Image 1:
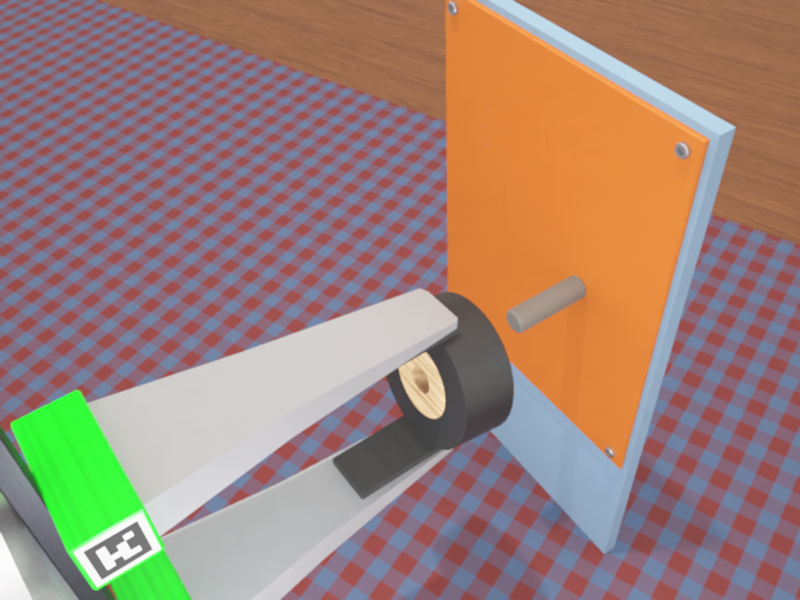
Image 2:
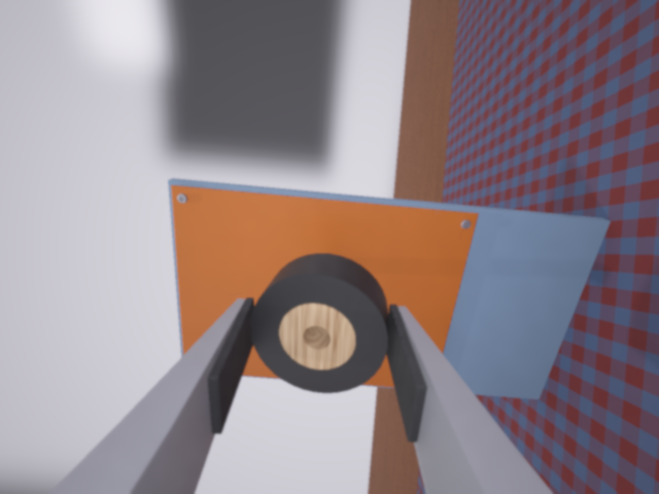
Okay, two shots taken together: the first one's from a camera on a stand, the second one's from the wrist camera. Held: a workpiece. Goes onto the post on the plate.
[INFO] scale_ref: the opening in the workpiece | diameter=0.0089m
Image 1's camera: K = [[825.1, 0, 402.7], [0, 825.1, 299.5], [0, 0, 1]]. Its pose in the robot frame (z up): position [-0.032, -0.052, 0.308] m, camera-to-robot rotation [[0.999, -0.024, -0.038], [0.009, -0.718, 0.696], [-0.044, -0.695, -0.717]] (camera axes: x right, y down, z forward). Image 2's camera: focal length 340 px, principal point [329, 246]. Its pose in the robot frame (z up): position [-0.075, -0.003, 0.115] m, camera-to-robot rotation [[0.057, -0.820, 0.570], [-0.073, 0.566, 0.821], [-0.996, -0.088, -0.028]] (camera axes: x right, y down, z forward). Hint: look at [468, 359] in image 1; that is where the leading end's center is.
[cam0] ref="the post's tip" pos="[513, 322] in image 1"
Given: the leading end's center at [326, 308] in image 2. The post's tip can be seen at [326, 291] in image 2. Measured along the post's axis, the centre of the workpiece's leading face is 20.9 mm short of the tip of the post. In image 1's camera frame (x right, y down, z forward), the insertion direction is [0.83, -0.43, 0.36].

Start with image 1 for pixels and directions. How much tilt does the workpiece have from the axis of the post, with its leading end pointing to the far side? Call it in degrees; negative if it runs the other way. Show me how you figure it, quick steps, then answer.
Leading end at [468, 359]
10 mm back along its center line: [442, 370]
If it were straight, that would be at [442, 374]
The difference has a component of 1.5 px to the near side
At about 1.19 px/mm, that's 1.5 / 1.19 = 1.3 mm
Its back end leans asin(1.3 / 10) = 7° that way, so its leading end points to the far side
Answer: +7
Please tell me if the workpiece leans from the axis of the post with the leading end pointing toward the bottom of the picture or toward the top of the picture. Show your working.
Leading end at [468, 359]
10 mm back along its center line: [442, 370]
If it were straight, that would be at [442, 374]
The difference has a component of 3.1 px toward the top of the picture
At about 3.3 px/mm, that's 3.1 / 3.3 = 0.9 mm
Its back end leans asin(0.9 / 10) = 5° that way, so its leading end points toward the bottom of the picture
Answer: down
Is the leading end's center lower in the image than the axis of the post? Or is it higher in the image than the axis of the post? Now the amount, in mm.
lower, 3.2 mm
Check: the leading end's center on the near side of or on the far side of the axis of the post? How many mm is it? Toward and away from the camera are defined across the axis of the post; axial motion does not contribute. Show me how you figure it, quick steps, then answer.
Image 1: leading end at [468, 359], post at [513, 322]
Image 2: leading end at [326, 308], post at [326, 291]
Let g be the gap along the axis, d the offset away from image 1's camera, and s the offset downward in image 1
s ≈ 3.2 mm
In image 1 it looks 17.6 mm out along the axis: 0.89 g + 0.46 d = 17.6
In image 2 it looks 0.3 mm across the axis (right is positive): 0.79 d + 0.61 s = 0.3
Solving: g = 20.9 mm, d = -2.1 mm
Answer: near side, 2.1 mm
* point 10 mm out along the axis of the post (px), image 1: [488, 336]
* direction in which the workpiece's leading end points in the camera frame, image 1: [0.83, -0.31, 0.47]
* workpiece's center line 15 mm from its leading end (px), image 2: [318, 332]
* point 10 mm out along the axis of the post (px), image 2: [325, 302]
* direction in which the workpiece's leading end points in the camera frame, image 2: [0.16, -0.34, 0.93]
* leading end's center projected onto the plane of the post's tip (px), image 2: [327, 283]
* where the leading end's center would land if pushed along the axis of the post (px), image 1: [520, 329]
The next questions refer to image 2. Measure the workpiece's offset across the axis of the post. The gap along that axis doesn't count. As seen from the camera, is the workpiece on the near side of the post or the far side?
near
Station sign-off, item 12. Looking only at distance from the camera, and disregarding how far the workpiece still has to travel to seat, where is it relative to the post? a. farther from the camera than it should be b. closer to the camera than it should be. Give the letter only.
b
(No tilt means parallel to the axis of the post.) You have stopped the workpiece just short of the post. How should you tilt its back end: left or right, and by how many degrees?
Right, 9°
